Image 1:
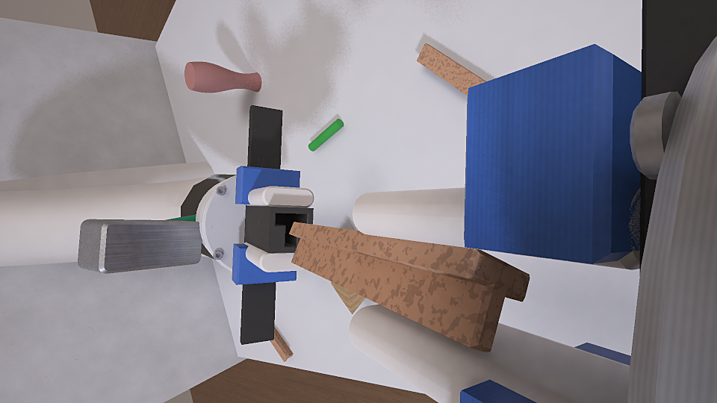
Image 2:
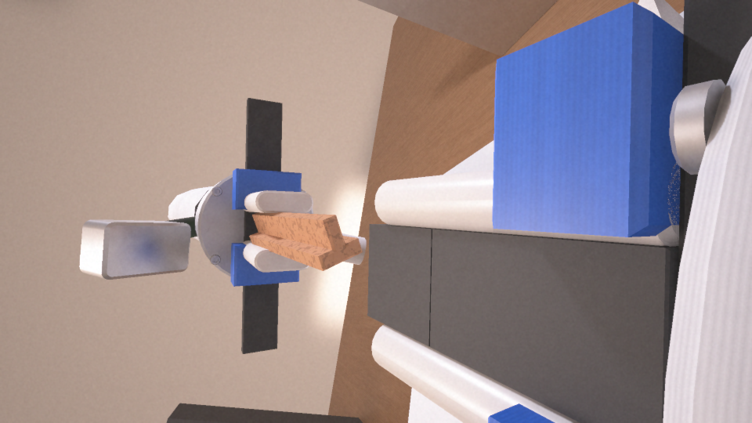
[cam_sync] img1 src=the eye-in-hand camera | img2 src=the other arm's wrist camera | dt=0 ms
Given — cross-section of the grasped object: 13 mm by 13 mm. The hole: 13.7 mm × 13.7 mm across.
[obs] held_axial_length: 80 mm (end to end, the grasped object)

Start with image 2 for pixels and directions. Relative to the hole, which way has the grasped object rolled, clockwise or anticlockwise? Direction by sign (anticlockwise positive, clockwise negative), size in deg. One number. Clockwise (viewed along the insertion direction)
-21
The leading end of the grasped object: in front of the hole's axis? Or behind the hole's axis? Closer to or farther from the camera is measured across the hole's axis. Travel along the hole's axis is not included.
in front
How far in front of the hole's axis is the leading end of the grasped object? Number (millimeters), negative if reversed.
+5
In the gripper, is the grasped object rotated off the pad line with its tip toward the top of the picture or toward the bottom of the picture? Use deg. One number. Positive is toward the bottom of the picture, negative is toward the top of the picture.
0
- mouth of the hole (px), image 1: (291, 229)
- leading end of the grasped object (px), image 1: (302, 246)
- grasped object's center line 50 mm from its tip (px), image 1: (380, 270)
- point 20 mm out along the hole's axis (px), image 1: (308, 233)
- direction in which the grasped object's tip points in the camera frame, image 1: [-0.48, 0.01, 0.88]
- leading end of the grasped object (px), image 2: (337, 239)
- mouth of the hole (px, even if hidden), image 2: (405, 266)
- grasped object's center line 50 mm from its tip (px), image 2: (281, 229)
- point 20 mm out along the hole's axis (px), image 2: (360, 256)
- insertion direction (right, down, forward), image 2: [0.53, 0.01, -0.85]
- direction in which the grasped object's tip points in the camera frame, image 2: [0.53, 0.01, -0.85]
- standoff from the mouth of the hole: 26 mm
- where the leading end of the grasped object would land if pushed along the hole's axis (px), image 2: (390, 249)
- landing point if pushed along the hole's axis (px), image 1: (281, 239)
